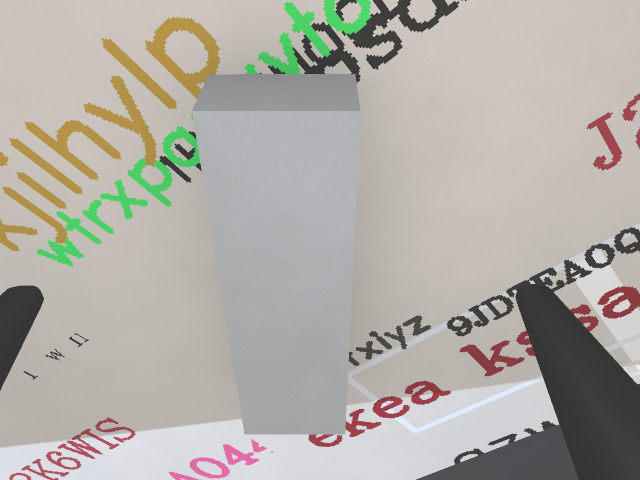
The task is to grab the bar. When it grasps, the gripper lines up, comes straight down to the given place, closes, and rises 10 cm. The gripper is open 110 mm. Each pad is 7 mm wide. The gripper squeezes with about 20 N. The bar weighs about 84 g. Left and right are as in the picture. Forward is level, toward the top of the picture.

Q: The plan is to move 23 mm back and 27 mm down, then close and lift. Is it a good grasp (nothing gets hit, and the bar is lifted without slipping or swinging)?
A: Yes.
